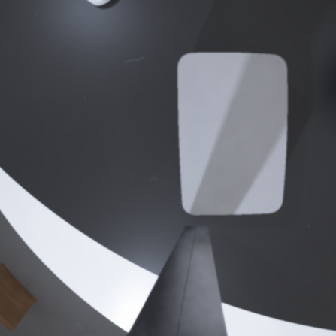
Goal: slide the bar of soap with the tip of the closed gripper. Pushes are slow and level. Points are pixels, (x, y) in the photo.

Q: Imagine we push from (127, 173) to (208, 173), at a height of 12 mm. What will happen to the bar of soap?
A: It slides, and turns counterclockwise by about 15° (seen from above).
